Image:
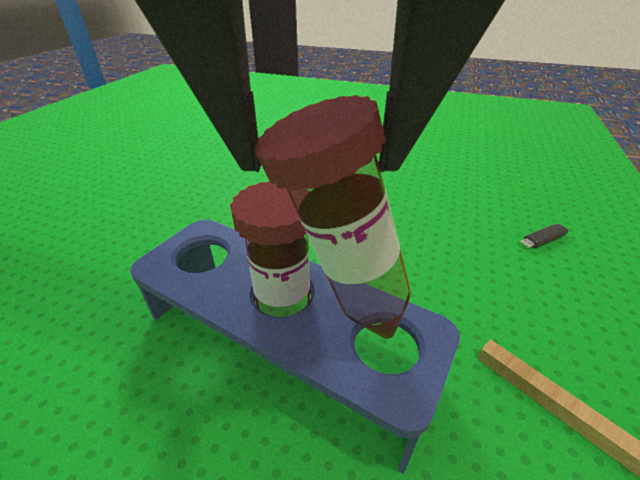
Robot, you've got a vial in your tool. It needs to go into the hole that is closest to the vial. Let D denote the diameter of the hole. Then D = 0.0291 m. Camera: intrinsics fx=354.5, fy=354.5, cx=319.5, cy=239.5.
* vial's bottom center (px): (387, 331)
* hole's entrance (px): (387, 341)
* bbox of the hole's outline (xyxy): [354, 315, 420, 371]
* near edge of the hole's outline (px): (381, 369)
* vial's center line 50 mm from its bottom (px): (358, 250)
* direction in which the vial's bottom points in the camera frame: [0.32, 0.73, 0.60]
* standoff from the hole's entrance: 5.4 mm
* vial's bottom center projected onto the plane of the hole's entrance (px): (386, 339)
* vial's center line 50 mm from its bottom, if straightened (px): (404, 243)
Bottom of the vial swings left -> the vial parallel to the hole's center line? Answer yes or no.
yes
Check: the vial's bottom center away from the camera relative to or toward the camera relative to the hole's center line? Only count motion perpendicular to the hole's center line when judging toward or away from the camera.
away
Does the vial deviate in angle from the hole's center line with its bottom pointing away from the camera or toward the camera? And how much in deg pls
away, 6°
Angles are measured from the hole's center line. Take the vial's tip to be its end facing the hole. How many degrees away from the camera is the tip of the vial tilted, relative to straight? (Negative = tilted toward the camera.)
6°
